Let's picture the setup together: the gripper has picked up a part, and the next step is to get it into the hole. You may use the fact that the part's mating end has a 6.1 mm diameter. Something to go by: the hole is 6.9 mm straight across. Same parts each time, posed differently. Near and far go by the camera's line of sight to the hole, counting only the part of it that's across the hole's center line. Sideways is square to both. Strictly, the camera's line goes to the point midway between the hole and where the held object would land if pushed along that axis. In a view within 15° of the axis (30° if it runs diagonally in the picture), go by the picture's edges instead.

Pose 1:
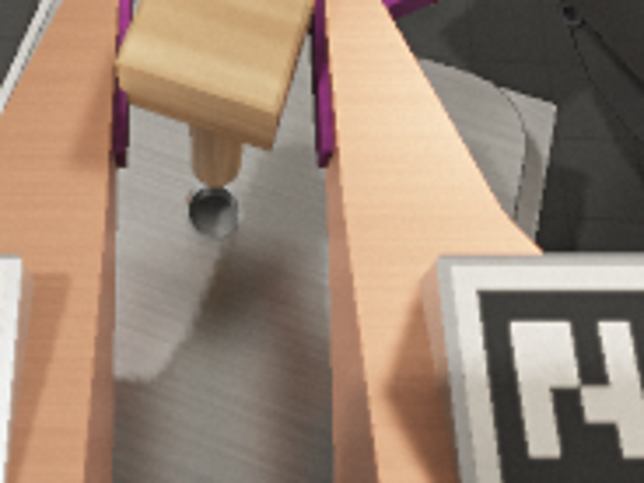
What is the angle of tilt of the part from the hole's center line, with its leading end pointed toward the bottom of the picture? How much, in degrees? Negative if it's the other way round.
0
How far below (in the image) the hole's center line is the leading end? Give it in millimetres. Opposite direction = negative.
0.0

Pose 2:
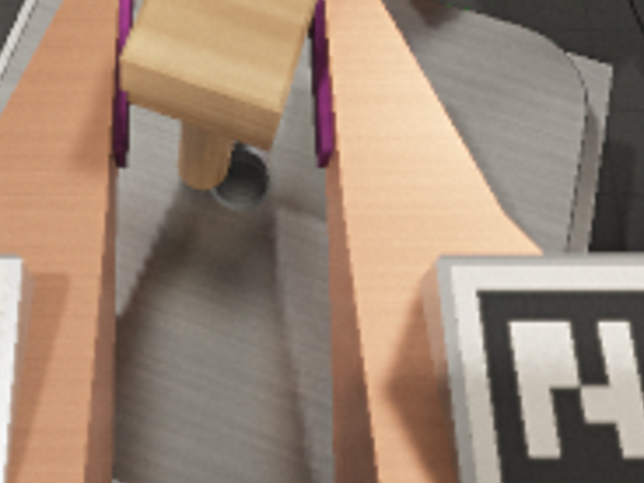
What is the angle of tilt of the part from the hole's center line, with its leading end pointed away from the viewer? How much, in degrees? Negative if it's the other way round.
-1

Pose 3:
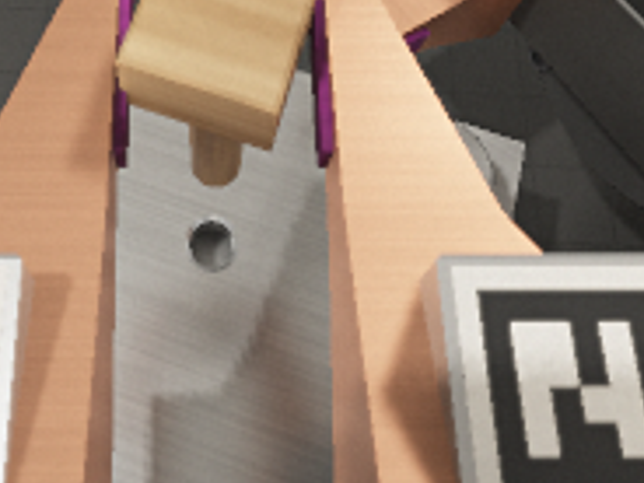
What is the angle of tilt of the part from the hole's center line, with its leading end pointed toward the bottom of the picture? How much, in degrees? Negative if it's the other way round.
0
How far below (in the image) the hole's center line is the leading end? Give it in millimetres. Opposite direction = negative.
0.1

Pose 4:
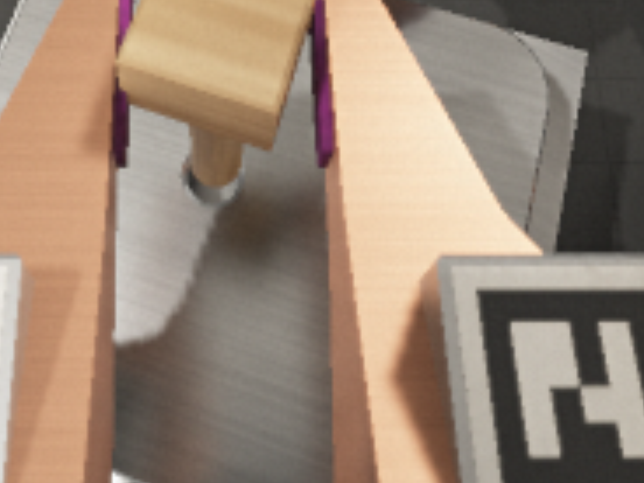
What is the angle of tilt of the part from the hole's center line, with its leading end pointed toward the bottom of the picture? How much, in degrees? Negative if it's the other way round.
4
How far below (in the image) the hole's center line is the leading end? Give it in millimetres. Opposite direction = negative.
0.9

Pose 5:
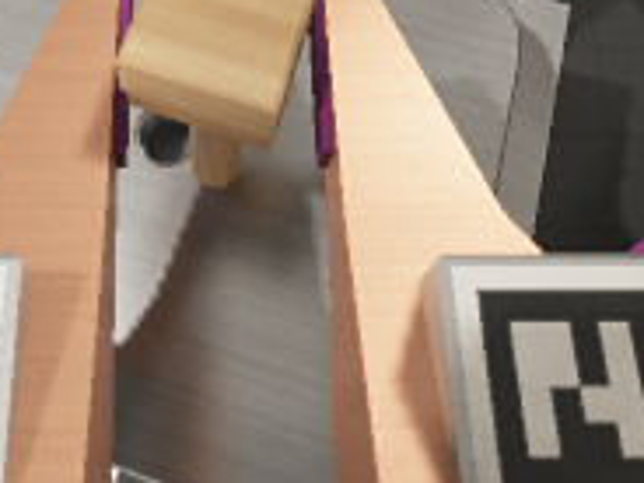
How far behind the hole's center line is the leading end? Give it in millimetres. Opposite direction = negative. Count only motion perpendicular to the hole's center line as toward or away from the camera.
-5.9

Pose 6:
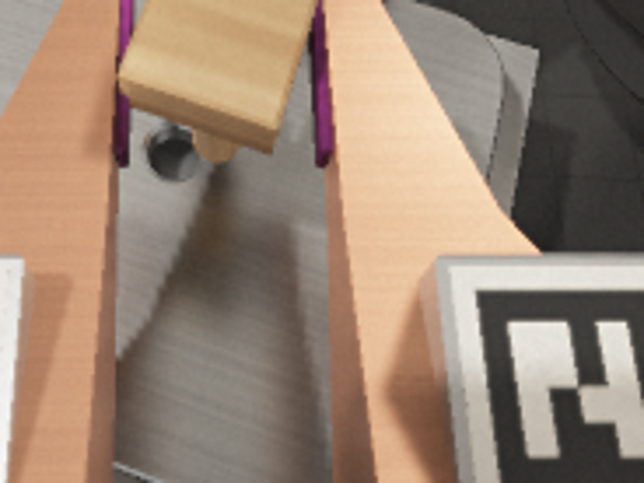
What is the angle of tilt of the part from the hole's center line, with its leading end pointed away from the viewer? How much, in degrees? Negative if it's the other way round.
5
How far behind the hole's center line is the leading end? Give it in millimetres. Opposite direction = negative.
-1.0

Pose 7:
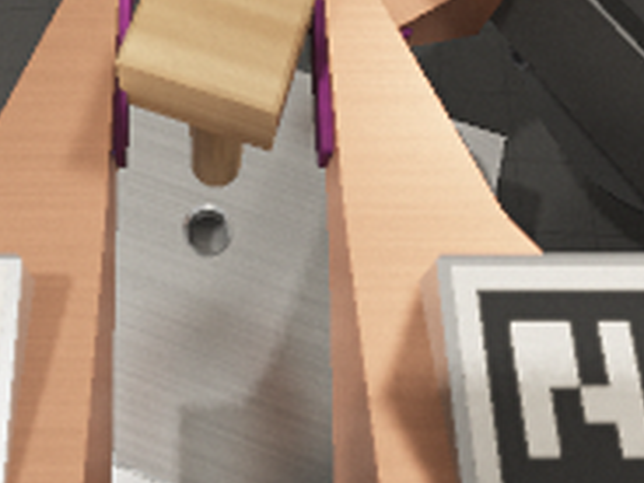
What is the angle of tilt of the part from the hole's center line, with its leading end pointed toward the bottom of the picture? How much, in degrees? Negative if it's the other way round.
0
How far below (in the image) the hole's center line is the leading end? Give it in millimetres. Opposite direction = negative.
4.3

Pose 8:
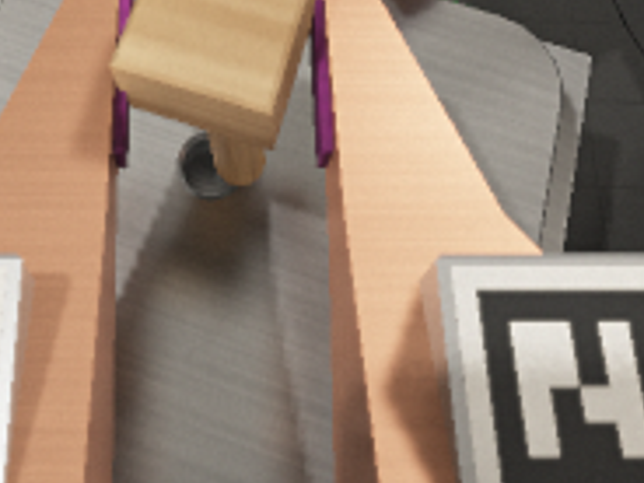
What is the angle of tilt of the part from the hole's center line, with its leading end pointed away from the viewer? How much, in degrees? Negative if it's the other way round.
1
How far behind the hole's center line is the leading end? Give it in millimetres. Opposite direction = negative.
0.5
